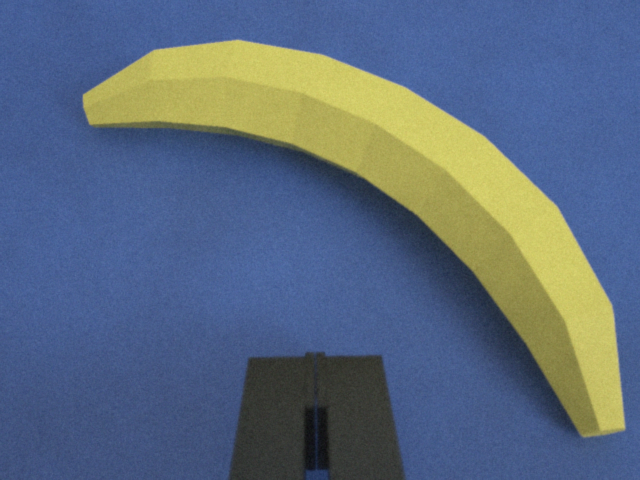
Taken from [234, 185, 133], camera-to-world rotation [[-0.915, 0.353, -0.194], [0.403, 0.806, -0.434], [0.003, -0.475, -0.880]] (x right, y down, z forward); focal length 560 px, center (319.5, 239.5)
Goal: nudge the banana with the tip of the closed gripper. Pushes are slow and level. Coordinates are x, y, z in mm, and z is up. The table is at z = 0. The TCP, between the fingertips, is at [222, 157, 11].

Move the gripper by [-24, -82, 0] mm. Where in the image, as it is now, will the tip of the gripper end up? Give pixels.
[277, 89]

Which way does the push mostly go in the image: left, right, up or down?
up

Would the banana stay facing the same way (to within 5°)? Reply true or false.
false

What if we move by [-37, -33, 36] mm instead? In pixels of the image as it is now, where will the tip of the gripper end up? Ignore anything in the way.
[420, 111]

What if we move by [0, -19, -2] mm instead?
[283, 311]

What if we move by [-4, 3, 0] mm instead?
[336, 387]
